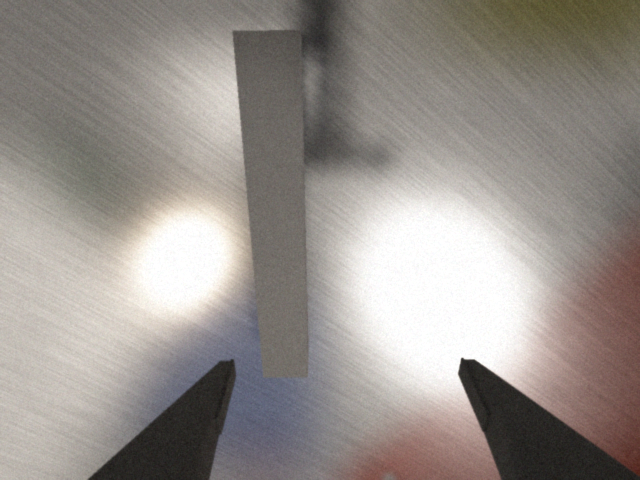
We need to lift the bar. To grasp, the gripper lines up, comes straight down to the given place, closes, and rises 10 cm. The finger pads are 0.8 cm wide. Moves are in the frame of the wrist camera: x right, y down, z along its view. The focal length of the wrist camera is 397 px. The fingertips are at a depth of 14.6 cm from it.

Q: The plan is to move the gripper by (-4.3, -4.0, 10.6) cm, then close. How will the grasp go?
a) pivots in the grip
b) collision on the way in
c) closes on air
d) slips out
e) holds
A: e
